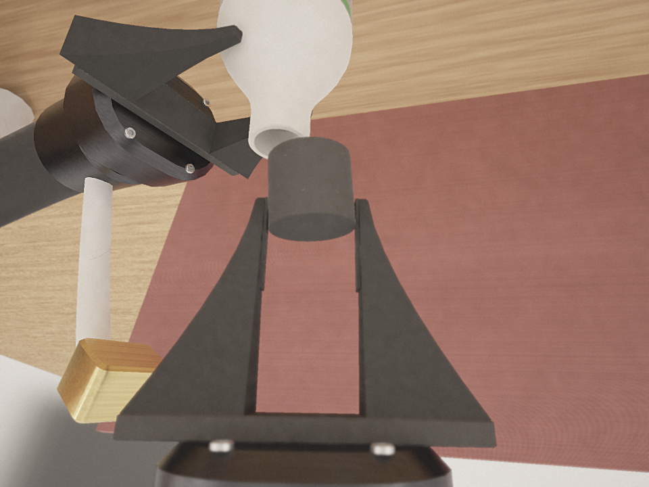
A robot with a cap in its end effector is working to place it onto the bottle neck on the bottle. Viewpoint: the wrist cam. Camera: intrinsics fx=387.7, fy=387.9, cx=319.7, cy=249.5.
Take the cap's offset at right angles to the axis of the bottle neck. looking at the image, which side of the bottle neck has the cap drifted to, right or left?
right
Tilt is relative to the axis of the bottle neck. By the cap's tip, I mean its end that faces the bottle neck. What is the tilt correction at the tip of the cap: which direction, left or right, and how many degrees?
Right, 4°
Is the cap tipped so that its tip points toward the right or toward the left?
Its tip points toward the left.
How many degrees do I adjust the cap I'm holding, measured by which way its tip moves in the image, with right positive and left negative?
4°
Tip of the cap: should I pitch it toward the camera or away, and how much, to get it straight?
Away, 4°
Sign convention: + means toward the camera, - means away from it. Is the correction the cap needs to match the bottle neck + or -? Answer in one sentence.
The correction is -.
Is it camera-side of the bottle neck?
Yes.
